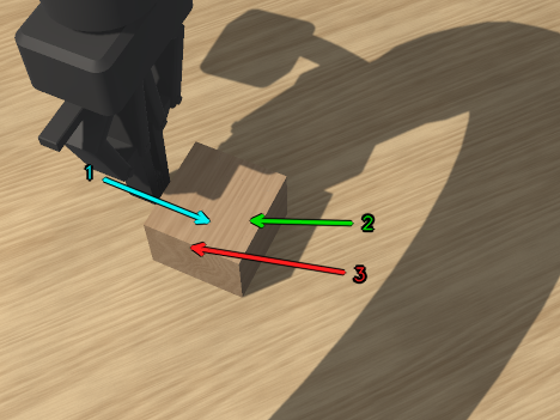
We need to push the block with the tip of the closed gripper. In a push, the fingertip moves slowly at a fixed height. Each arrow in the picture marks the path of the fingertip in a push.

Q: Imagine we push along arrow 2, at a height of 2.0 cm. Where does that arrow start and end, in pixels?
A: From (350, 223) to (252, 220)

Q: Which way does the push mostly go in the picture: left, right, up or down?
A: left

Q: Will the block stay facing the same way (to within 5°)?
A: Yes.
